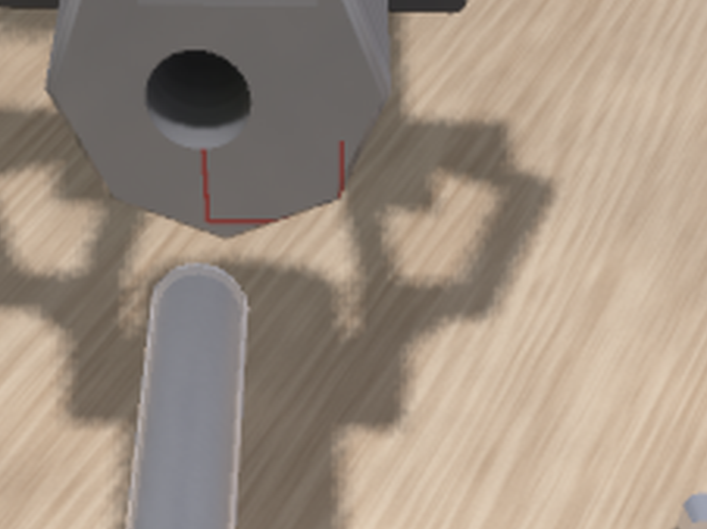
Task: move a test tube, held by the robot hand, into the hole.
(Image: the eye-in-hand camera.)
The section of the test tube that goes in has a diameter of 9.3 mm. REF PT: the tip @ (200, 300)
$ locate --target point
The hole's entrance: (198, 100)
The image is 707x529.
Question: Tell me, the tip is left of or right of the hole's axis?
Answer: right

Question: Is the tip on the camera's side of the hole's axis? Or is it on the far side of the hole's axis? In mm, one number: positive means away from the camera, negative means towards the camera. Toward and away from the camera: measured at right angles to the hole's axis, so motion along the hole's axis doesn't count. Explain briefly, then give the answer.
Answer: Tip at (200, 300), hole at (198, 100)
Gap along the axis ≈ 24.1 mm
Pushed straight in, it lands at (210, 152)
Its miss has a component of 50.1 px away from the camera
Scale that way ≈ 8.9 px/mm
Offset = 50.1 / 8.9 = 5.6 mm
=> +5.6
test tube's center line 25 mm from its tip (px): (184, 484)
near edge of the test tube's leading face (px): (203, 264)
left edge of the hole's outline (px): (145, 93)
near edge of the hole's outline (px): (201, 50)
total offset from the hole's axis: 5.9 mm
